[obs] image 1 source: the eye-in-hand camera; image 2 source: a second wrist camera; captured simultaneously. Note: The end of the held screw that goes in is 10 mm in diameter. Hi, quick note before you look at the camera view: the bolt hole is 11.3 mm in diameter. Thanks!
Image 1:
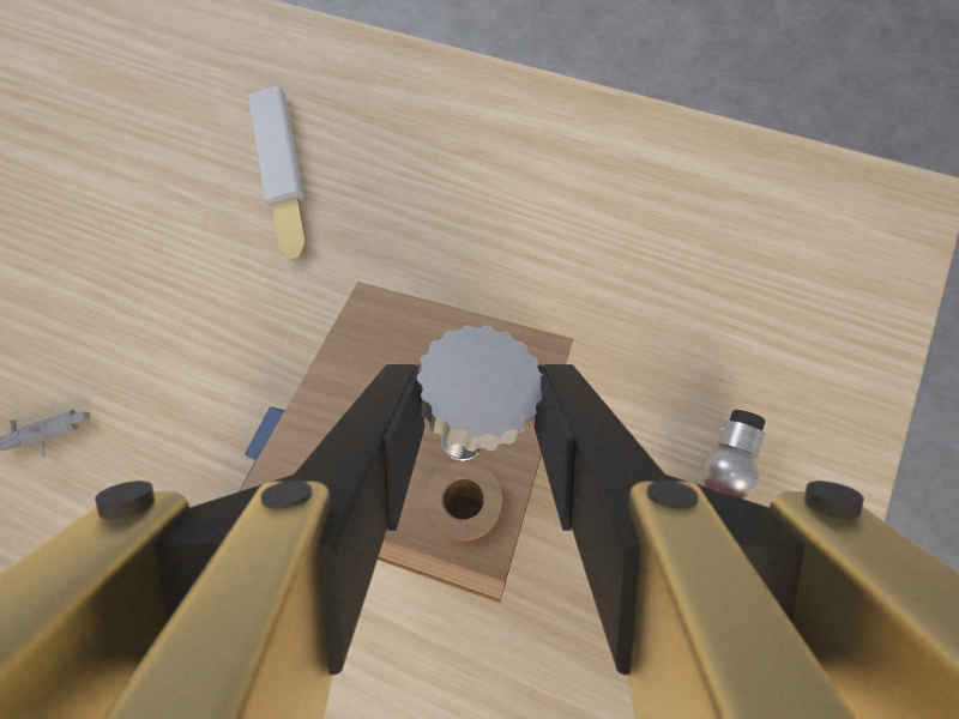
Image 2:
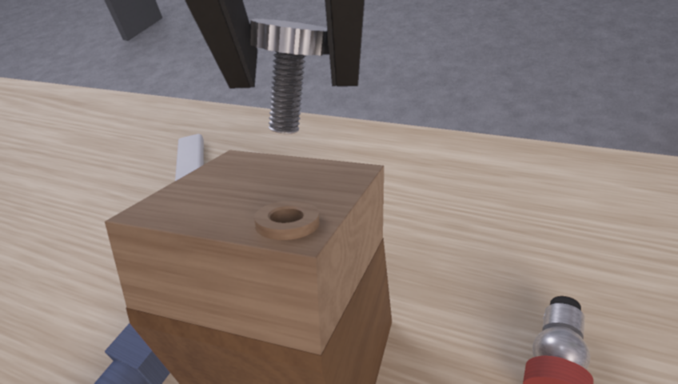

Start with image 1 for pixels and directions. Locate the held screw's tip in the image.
[461, 442]

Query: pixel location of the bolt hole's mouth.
[463, 498]

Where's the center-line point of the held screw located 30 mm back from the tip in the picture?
[480, 382]

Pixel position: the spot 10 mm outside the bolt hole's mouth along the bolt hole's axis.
[462, 487]

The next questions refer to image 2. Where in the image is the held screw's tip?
[283, 129]

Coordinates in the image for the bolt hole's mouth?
[286, 214]

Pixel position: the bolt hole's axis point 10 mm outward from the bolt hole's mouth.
[284, 186]

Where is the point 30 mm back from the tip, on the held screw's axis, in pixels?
[291, 30]

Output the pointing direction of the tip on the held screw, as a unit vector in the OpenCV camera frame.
[-0.13, 0.91, 0.40]

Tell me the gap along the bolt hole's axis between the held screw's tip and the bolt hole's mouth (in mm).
27.2 mm

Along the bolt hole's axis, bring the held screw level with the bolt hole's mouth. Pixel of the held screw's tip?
[289, 206]

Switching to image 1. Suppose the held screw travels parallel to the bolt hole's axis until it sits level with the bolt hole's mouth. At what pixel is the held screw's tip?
[464, 478]

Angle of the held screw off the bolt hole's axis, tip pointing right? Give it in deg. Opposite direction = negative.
-8

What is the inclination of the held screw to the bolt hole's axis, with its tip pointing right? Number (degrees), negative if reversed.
-8

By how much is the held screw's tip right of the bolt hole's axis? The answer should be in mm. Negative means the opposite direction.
0.7

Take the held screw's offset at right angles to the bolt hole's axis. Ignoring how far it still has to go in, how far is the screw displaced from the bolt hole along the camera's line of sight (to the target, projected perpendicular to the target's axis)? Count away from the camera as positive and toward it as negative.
+5.6 mm

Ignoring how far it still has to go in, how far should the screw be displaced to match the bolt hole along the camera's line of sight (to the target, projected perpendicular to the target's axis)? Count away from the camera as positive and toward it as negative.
-5.6 mm
